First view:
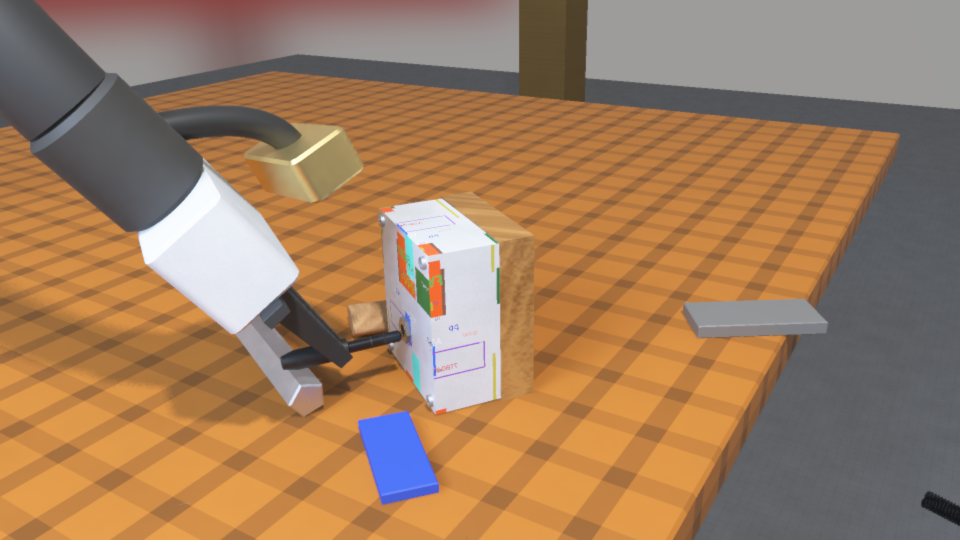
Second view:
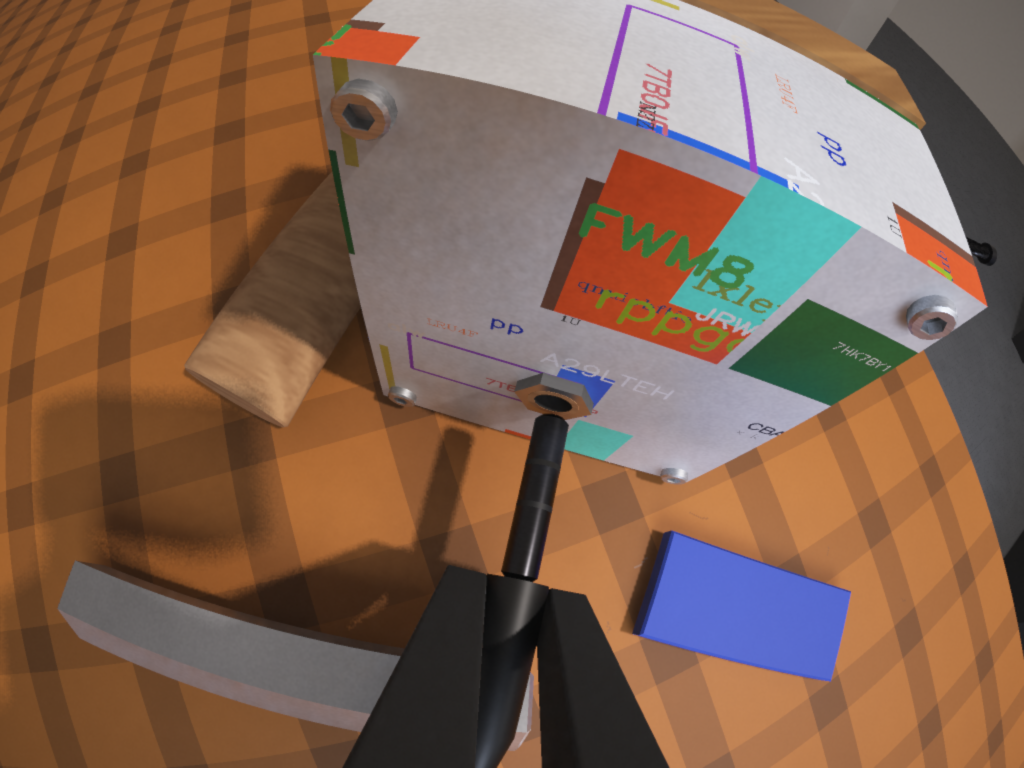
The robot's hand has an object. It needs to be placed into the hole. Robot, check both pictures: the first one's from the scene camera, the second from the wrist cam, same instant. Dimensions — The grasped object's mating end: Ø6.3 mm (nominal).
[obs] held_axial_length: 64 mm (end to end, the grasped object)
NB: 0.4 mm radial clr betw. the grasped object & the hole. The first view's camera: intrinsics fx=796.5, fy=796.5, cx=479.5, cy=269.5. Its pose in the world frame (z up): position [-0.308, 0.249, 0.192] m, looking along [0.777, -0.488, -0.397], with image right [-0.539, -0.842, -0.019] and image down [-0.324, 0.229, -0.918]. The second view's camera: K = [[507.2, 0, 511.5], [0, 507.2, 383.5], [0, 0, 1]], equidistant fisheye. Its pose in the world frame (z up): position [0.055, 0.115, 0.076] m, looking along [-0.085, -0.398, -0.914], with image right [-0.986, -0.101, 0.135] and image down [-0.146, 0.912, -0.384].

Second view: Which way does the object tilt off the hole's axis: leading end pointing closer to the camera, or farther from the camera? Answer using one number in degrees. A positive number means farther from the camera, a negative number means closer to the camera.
0

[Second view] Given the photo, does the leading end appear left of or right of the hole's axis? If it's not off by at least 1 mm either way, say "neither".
neither

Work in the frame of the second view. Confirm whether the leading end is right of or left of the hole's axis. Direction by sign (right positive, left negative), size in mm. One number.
0.6

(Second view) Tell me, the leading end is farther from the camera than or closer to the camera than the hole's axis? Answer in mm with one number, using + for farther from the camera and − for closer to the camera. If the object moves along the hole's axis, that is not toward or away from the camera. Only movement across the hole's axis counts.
2.3

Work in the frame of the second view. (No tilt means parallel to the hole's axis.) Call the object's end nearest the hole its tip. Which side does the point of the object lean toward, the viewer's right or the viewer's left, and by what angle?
The viewer's left, 2°

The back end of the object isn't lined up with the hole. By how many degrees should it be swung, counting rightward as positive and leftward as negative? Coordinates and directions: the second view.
-2°

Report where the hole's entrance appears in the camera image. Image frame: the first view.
(402, 330)

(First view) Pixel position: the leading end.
(400, 335)

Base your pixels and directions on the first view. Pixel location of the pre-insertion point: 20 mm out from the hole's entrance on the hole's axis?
(366, 337)

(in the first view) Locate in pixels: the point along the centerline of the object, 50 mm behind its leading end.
(309, 356)

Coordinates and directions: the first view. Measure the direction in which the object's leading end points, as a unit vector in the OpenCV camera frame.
[0.90, -0.19, 0.39]

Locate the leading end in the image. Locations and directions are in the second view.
(552, 418)

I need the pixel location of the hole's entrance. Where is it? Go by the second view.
(553, 403)

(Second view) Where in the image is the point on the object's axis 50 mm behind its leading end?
(491, 693)

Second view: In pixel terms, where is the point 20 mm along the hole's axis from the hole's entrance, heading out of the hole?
(526, 509)

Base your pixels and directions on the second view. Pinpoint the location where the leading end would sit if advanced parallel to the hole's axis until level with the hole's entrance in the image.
(555, 409)

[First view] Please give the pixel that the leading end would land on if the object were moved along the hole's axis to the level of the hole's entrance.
(403, 334)
